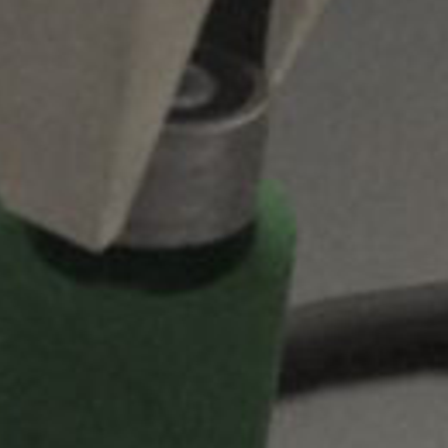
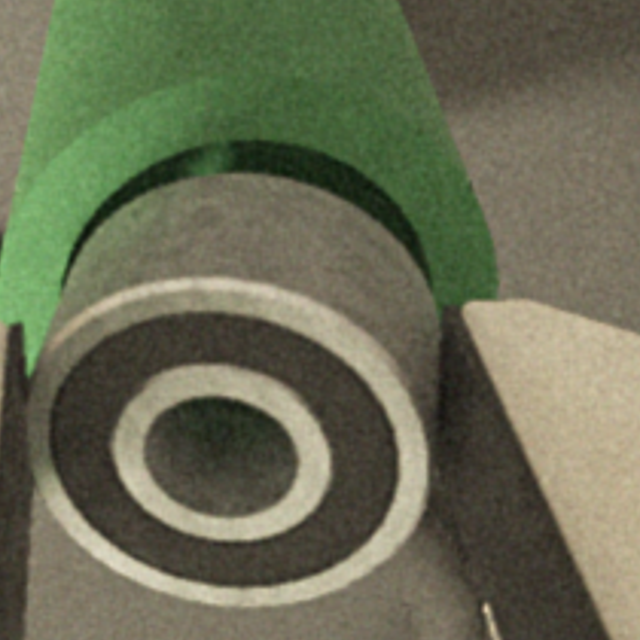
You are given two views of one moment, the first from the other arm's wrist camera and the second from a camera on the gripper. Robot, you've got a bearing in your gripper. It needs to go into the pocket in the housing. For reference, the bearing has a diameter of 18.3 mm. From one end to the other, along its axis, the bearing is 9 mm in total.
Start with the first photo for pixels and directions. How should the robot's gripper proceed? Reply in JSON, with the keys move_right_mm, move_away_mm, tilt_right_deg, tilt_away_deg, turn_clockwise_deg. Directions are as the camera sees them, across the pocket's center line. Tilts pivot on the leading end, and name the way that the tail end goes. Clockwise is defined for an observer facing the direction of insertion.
{"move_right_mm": 0.0, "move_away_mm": 0.0, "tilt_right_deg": 0, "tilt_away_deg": -11, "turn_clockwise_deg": 0}
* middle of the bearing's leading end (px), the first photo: [143, 193]
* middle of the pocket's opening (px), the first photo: [141, 222]
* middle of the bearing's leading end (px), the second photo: [246, 341]
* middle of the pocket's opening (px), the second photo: [244, 313]
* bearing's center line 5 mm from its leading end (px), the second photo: [232, 402]
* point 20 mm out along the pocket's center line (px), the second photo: [264, 558]
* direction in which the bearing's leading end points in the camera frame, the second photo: [0.22, -0.59, 0.78]
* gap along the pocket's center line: 3 mm
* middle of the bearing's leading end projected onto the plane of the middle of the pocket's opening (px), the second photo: [244, 313]
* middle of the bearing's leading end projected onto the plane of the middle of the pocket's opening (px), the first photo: [141, 222]
